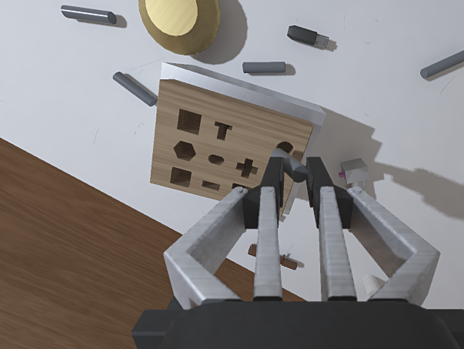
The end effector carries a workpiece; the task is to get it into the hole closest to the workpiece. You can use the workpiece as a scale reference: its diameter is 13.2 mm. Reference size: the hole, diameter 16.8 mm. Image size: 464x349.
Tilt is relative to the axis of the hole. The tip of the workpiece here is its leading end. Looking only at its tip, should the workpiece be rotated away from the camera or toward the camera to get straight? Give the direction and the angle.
Toward the camera, 8°
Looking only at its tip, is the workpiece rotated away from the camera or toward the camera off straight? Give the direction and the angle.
Away from the camera, 8°
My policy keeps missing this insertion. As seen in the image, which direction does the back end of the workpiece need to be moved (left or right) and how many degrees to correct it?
Left, 20 degrees
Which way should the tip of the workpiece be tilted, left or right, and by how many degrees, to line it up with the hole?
Right, 20 degrees
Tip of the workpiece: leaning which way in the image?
Left
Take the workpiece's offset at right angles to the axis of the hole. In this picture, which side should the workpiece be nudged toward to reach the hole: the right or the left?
It should be nudged toward the right.
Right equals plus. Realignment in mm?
7 mm
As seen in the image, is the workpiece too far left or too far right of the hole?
Too far left
